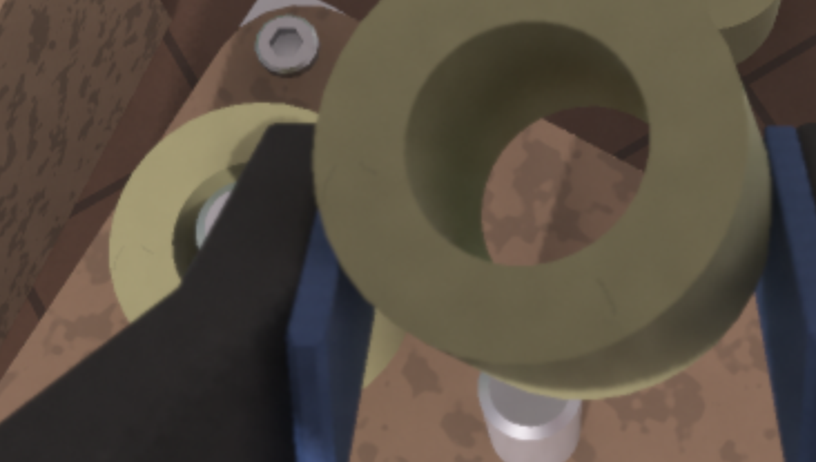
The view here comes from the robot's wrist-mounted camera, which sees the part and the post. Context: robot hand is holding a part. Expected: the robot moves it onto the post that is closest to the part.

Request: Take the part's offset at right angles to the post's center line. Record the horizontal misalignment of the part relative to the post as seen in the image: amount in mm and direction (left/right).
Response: 3.8 mm right

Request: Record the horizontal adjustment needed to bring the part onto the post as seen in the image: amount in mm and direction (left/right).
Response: 3.8 mm left

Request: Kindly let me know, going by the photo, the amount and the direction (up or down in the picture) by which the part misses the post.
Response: Up, 5.8 mm

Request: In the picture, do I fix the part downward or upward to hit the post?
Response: Fix it downward in the picture.

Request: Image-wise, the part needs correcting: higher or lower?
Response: Lower

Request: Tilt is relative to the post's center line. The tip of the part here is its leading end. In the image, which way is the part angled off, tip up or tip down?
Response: Tip up

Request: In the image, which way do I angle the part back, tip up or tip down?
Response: Tip down

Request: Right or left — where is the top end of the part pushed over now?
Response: It is pushed over to the left.
